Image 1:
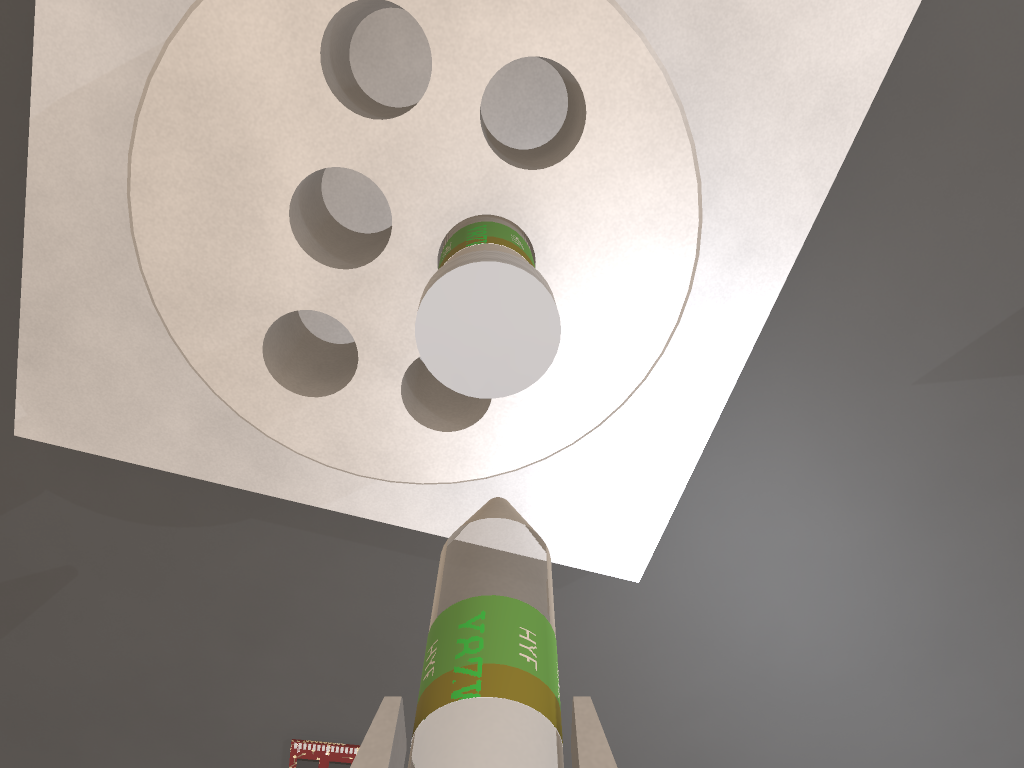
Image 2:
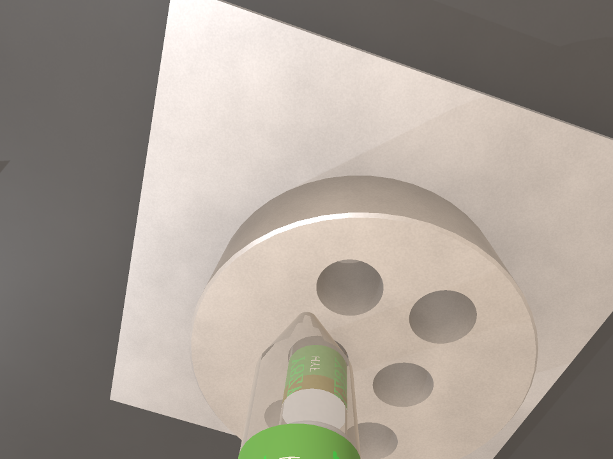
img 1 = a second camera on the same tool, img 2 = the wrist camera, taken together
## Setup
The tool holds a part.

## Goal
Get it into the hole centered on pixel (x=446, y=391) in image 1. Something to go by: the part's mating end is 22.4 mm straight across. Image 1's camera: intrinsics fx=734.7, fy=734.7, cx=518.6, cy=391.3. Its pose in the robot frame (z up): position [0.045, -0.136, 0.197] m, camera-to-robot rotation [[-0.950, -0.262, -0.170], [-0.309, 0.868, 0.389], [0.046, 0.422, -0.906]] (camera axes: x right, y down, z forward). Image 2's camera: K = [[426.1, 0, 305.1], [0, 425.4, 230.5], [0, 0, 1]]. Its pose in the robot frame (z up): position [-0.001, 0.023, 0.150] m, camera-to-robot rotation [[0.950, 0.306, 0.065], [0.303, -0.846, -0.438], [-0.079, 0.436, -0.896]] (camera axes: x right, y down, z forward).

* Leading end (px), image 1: (498, 507)
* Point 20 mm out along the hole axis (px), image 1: (443, 427)
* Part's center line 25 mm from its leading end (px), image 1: (494, 579)
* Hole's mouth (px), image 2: (349, 288)
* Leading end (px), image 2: (306, 320)
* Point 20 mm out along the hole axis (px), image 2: (350, 323)
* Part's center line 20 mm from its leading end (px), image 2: (304, 374)
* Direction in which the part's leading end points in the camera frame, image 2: [0.03, -0.44, 0.90]
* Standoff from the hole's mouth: 35.5 mm
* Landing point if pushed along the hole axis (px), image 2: (314, 256)
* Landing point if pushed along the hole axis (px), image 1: (495, 433)
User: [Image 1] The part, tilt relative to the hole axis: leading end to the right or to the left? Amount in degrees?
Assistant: 3 degrees right
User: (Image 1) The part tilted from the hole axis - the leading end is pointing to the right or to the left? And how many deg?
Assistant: 3 degrees right
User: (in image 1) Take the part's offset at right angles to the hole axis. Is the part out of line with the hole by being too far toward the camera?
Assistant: No
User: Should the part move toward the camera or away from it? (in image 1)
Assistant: toward
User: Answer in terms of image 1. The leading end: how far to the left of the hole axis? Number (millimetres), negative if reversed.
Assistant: -13.2
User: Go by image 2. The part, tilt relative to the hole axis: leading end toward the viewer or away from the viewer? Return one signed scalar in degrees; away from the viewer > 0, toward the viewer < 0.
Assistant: 0
